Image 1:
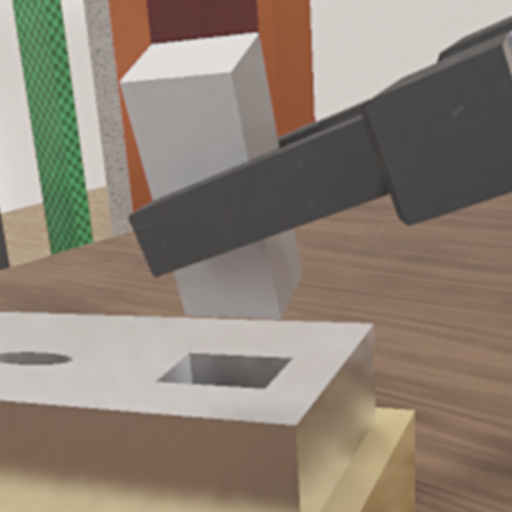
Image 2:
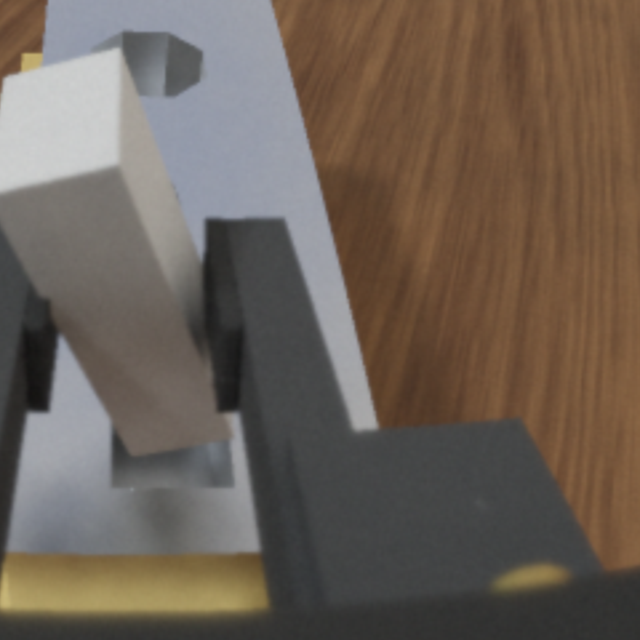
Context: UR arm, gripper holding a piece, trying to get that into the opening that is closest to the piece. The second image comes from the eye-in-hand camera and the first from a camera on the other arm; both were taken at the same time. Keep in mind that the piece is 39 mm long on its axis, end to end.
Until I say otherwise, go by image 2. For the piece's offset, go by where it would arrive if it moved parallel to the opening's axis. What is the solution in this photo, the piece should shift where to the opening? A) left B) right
A
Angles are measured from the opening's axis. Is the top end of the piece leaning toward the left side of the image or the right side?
Left side
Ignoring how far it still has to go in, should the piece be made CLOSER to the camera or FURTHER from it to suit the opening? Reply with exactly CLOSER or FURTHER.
FURTHER
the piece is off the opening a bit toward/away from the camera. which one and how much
toward, 4.3 mm
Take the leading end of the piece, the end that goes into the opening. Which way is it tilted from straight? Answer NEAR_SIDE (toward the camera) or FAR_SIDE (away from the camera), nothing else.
FAR_SIDE
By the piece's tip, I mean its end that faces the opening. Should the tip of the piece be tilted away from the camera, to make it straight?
No
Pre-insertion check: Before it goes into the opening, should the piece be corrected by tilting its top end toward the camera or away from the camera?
Its top end should be tilted 3° away from the camera.
